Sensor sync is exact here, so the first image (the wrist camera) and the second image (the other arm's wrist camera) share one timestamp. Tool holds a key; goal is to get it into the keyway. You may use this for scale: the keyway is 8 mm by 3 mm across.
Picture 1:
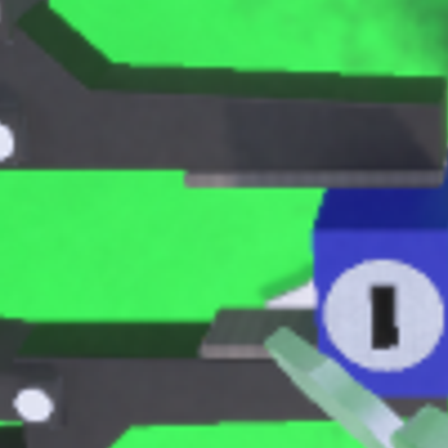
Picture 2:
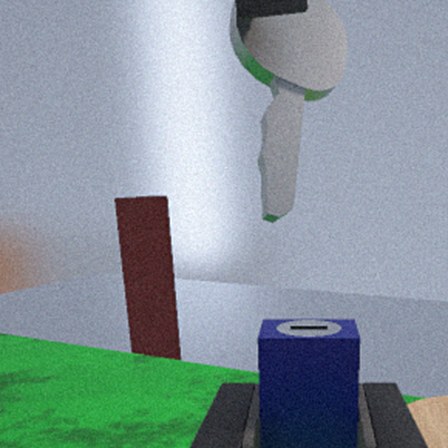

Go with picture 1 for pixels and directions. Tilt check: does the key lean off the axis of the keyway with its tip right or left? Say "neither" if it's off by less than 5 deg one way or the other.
Left
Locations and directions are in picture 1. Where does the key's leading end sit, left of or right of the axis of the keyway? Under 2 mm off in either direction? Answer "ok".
Left
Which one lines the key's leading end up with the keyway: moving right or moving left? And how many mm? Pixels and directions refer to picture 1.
Right, 10.3 mm
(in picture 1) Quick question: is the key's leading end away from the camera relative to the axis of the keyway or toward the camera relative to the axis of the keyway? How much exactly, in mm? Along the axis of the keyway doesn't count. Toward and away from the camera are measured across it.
Toward, 4.5 mm
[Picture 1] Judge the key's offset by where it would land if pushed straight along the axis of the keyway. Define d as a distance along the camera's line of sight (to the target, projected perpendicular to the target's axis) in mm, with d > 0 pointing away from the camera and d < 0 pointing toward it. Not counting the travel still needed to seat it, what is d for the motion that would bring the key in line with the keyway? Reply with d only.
4.5
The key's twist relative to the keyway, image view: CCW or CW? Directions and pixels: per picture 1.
CCW
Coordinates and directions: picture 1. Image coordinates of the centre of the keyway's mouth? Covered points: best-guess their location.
(384, 316)
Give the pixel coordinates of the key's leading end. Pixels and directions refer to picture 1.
(278, 341)
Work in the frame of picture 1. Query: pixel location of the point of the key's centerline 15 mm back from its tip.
(352, 405)
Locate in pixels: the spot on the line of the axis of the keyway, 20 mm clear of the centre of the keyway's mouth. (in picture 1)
(370, 391)
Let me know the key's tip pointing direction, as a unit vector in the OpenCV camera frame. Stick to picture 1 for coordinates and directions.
[-0.53, -0.45, 0.72]
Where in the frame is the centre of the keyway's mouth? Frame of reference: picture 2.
(308, 328)
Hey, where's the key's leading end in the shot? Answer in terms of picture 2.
(270, 218)
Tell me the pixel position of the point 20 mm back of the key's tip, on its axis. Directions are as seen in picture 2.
(280, 126)
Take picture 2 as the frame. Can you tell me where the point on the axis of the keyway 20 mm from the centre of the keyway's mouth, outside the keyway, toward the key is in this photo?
(308, 231)
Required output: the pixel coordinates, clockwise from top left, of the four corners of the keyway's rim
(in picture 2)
(290, 326), (327, 326), (327, 329), (289, 329)
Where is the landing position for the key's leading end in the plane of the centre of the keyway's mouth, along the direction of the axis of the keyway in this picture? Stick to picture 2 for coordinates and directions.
(273, 339)
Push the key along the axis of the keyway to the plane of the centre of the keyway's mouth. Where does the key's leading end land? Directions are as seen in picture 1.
(305, 258)
